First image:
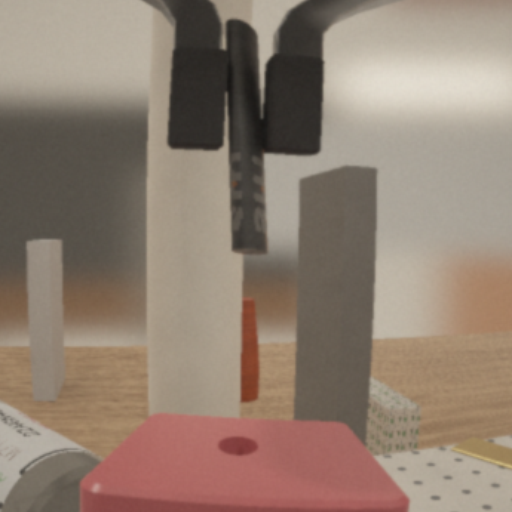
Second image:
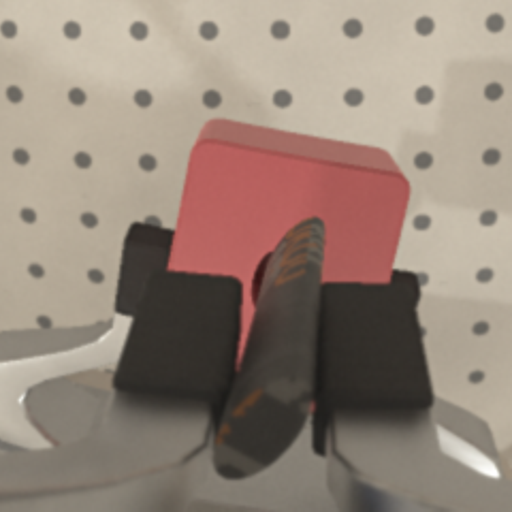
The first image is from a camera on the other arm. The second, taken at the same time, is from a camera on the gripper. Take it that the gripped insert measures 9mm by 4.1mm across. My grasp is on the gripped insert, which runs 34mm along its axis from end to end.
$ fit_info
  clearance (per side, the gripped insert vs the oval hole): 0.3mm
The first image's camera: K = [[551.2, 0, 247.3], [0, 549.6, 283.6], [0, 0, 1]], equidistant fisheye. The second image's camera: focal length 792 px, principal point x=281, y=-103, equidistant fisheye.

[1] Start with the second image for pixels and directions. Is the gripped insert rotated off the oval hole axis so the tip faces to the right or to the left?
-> right
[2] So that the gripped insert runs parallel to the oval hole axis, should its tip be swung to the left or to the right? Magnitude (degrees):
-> left, 5 deg
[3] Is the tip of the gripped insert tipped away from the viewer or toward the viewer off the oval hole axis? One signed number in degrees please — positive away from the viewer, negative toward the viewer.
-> 1
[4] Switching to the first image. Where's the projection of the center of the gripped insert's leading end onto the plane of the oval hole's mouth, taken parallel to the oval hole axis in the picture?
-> x=241, y=423
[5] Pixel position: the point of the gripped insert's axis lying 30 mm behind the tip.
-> x=242, y=55
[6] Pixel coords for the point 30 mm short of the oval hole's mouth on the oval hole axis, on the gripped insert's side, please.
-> x=251, y=188
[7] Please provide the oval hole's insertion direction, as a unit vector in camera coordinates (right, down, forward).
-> [-0.05, 1.00, -0.06]
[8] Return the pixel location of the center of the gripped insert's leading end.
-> x=250, y=252
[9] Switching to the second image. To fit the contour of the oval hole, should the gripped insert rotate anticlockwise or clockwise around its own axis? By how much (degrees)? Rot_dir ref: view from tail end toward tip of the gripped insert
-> anticlockwise, 21 deg
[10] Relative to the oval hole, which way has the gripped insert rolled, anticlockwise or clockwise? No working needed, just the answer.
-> clockwise
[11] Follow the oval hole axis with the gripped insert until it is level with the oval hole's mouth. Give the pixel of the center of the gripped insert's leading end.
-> x=290, y=191
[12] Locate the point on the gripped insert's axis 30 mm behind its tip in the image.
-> x=267, y=398
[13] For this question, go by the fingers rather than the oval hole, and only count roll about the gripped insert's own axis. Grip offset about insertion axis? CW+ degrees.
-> +29°
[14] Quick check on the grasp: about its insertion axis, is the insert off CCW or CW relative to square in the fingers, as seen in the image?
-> CW
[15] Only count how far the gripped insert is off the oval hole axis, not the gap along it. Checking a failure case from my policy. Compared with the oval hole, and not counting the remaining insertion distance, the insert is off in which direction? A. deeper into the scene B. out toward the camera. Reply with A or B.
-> B
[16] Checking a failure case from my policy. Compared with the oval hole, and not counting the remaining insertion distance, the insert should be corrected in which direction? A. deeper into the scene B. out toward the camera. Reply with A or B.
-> A
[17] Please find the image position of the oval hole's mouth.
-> x=269, y=283
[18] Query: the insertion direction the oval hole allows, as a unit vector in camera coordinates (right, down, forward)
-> [-0.01, 0.10, 0.99]
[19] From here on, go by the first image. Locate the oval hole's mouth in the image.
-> x=238, y=445
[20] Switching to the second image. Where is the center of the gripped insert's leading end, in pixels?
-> x=295, y=253
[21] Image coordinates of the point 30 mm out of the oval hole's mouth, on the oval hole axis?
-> x=269, y=392
